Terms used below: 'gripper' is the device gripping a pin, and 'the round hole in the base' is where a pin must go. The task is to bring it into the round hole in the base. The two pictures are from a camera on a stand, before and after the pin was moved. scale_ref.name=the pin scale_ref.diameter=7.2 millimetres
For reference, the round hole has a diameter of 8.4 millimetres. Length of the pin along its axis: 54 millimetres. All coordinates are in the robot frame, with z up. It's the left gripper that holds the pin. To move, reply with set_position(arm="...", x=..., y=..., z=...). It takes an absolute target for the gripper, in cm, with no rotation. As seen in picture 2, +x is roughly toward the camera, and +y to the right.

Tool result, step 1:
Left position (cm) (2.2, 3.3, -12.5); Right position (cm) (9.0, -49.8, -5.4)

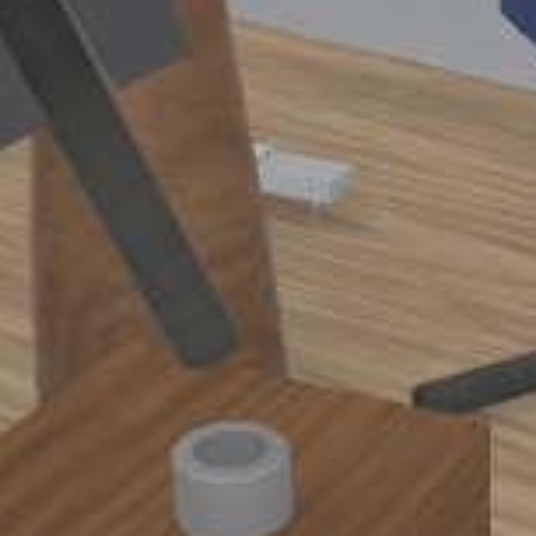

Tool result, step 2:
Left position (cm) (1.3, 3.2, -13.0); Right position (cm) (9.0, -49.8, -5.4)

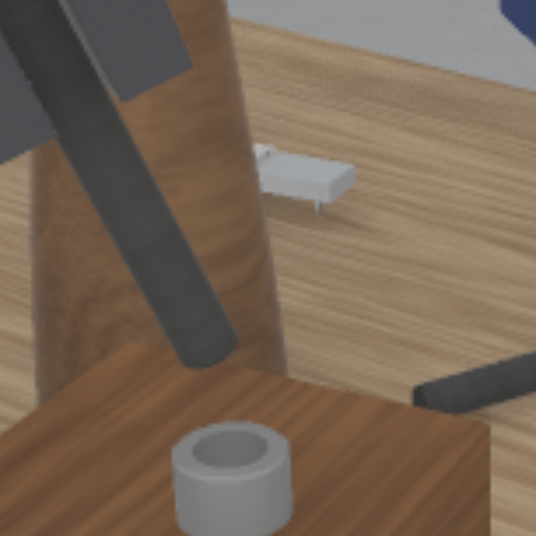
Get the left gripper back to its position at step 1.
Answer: set_position(arm="left", x=2.2, y=3.3, z=-12.5)
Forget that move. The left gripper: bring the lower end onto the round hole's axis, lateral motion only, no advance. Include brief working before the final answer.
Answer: Now at (1.3, 3.2, -13.0)
Move by (0.8, 0.2, 0.0)
x: 1.3 + 0.8 = 2.1
y: 3.2 + 0.2 = 3.4
z: -13.0 + 0.0 = -13.0
=> set_position(arm="left", x=2.1, y=3.4, z=-13.0)
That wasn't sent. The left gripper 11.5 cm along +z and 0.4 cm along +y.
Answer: set_position(arm="left", x=1.3, y=3.6, z=-1.5)
